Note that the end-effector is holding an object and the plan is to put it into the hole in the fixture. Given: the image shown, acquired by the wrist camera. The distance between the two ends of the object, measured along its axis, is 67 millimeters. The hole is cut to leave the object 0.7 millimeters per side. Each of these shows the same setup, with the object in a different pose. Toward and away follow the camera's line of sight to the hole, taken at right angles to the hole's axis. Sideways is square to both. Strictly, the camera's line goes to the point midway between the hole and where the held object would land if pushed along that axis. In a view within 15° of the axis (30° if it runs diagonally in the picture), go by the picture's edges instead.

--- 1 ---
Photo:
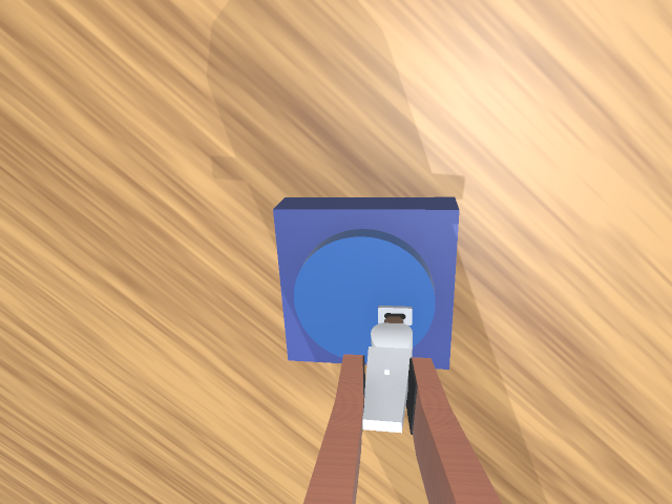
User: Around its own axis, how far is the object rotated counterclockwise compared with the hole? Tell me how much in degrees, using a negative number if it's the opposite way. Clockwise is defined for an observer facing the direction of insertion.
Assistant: +2
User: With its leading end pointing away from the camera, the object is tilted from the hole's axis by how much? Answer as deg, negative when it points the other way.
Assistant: -5
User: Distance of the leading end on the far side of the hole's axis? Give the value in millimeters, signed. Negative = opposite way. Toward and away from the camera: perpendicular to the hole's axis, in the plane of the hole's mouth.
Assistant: 0.0
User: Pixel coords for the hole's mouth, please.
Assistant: (395, 316)
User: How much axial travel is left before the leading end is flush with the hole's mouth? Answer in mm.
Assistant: 1.4 mm

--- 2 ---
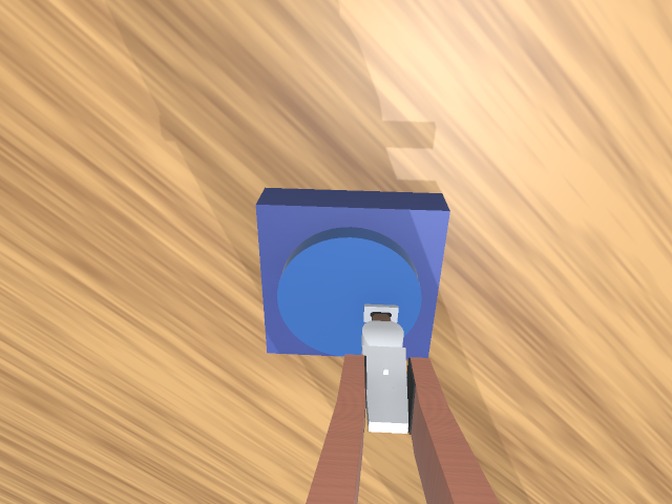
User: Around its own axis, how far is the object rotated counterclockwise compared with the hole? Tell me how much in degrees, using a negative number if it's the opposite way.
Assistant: 0
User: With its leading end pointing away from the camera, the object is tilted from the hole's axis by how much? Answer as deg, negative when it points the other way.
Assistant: 0
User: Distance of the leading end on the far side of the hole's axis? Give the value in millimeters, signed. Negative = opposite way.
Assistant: 0.0
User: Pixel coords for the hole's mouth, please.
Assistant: (380, 314)
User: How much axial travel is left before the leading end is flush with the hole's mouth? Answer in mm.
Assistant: 0.2 mm

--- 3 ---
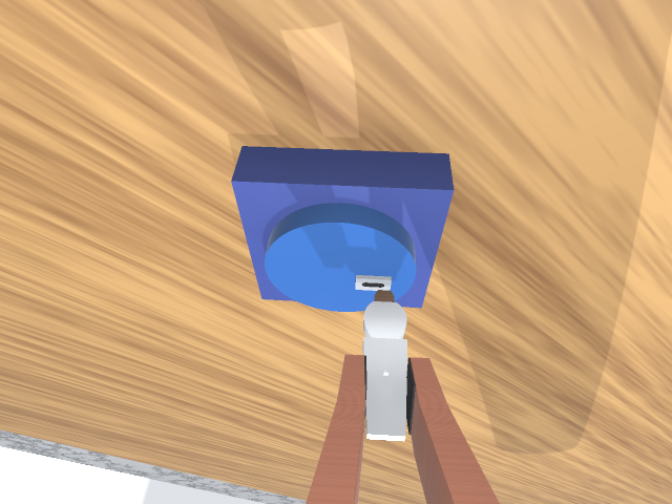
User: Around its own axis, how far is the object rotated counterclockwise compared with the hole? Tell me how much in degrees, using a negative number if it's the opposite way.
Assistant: 0
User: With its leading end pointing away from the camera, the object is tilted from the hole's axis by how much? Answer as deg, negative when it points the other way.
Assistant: +3
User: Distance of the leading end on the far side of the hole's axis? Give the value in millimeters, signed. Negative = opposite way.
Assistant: +0.5
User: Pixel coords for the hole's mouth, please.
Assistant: (373, 285)
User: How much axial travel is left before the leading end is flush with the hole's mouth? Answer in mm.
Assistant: 3.0 mm

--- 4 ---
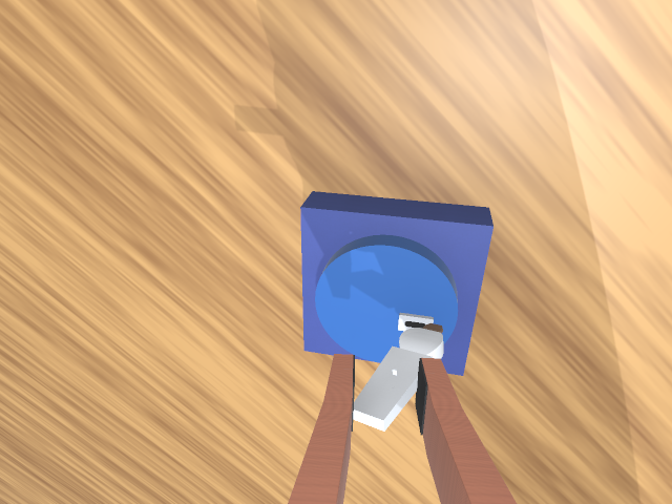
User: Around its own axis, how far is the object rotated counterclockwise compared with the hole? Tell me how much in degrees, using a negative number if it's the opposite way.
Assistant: +9
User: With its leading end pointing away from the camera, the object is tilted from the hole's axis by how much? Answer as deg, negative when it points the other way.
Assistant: +2
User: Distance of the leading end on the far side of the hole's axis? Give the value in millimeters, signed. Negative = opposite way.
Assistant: -3.0
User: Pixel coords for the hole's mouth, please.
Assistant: (415, 325)
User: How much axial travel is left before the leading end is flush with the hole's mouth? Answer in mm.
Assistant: 3.1 mm

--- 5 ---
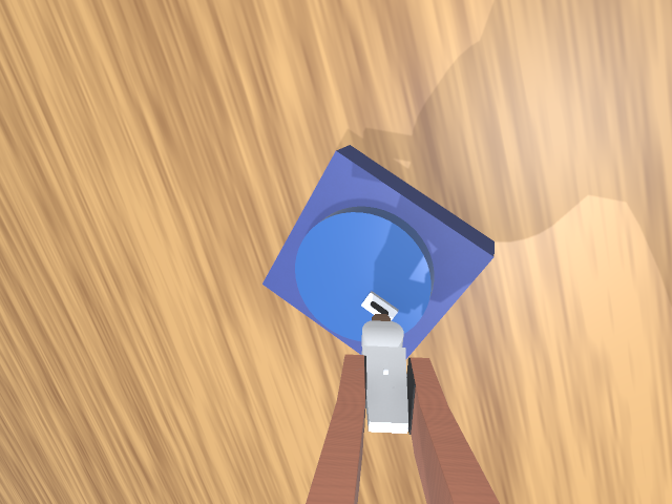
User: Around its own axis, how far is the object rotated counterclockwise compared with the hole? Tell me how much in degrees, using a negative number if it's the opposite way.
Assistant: +28
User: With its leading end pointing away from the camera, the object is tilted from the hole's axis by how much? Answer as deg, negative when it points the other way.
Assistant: -1
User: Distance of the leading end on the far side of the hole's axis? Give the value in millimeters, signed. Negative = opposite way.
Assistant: +0.4
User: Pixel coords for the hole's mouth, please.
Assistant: (379, 308)
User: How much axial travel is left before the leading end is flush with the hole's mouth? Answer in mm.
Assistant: 4.0 mm

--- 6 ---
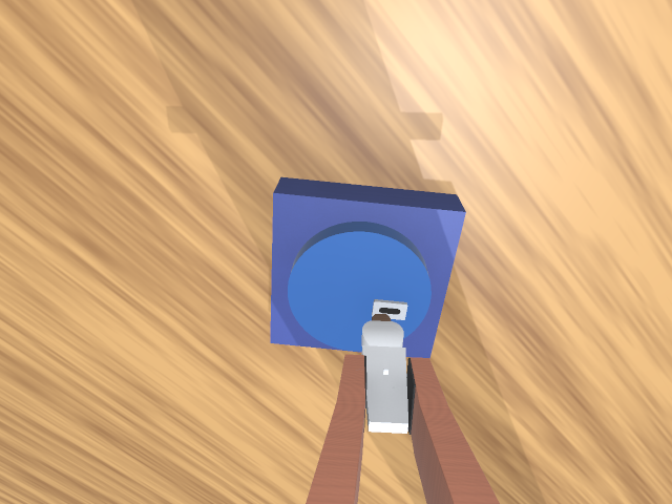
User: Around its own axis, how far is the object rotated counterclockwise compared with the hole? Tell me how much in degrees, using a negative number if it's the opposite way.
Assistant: +4
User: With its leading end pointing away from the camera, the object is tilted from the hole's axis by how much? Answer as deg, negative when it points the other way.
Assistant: 0
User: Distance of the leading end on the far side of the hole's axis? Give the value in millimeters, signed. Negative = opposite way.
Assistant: +0.4
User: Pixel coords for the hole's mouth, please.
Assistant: (389, 311)
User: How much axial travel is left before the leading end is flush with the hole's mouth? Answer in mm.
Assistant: 2.4 mm

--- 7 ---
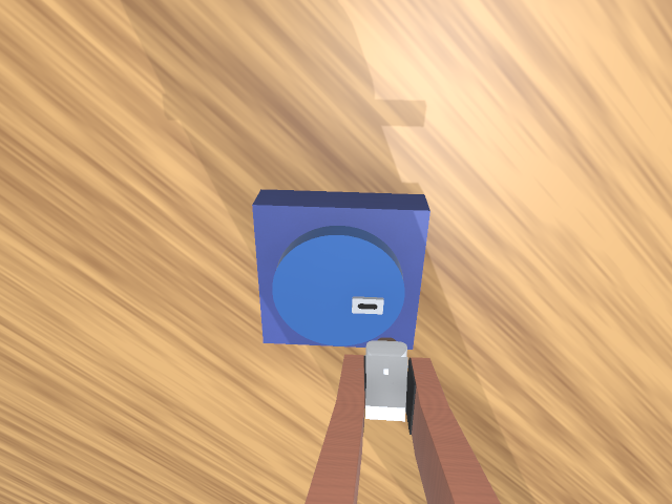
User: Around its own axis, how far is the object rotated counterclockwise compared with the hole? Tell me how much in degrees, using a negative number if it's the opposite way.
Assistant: +3
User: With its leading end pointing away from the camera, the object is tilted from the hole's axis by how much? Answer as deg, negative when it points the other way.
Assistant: +17
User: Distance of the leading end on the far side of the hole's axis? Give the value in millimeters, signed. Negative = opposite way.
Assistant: +6.2
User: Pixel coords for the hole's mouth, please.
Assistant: (367, 306)
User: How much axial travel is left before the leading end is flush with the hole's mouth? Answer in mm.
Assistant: 19.6 mm

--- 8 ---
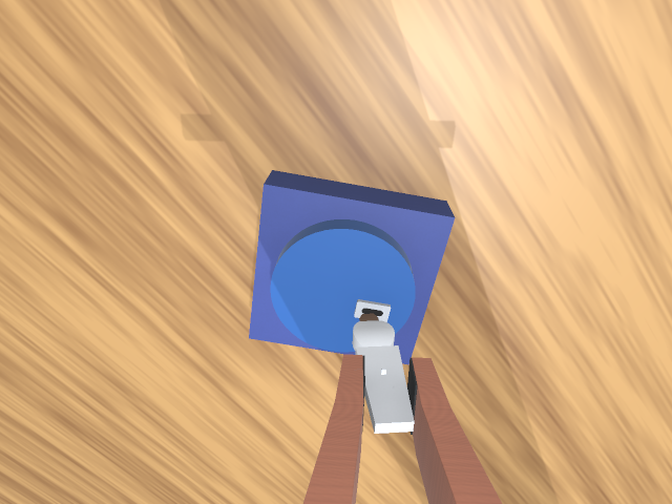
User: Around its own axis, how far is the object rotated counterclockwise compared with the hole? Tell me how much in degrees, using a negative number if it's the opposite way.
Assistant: +9
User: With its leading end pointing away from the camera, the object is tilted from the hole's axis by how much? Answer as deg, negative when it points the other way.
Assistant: -2
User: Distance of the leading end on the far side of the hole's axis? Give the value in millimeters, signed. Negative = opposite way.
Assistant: +1.2
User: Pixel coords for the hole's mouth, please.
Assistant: (372, 312)
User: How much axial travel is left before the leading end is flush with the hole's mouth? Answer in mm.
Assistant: 0.6 mm
